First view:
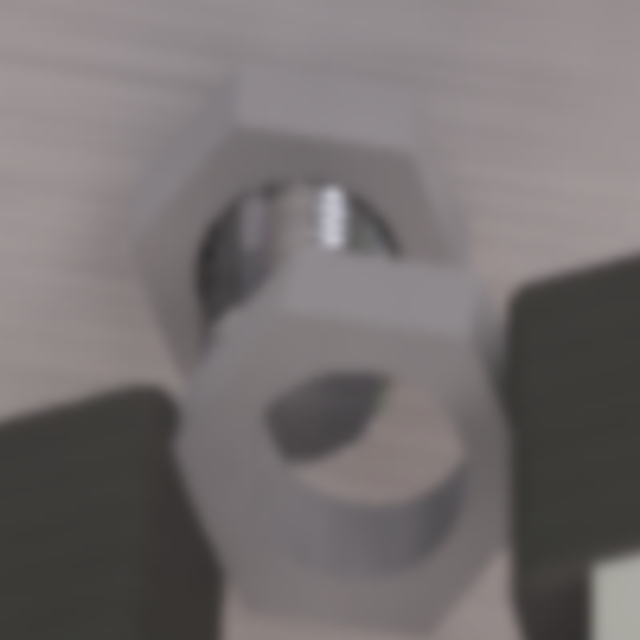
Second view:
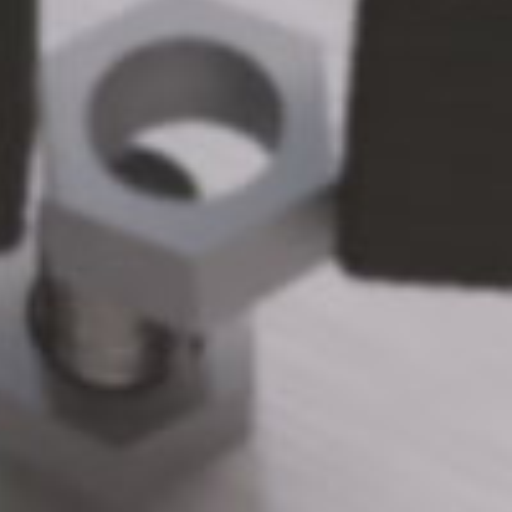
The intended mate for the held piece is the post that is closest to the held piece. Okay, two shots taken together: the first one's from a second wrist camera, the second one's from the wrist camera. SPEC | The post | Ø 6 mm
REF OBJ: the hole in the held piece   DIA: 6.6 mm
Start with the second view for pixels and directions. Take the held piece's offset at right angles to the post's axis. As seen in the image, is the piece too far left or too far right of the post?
Too far right
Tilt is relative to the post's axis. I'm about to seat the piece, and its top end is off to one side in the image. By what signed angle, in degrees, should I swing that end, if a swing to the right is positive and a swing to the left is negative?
3.0°
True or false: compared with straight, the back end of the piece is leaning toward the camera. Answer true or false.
false
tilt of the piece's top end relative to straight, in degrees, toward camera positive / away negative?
-4.6°
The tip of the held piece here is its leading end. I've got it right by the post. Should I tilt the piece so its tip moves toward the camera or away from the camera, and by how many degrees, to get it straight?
Tip away from the camera, 4.6°
